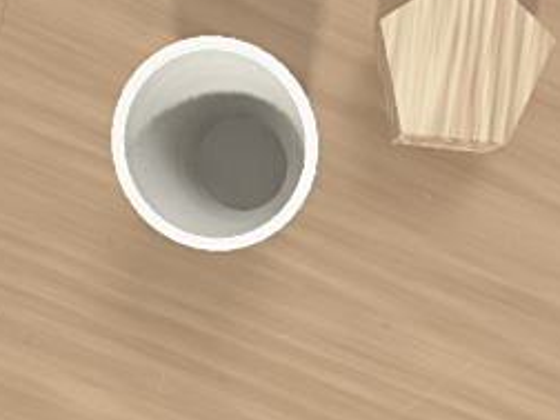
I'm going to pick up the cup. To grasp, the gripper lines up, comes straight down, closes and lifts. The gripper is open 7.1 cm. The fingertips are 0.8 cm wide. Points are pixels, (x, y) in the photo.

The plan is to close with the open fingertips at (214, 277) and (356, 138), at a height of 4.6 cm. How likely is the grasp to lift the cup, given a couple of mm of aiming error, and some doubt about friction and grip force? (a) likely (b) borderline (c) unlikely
b
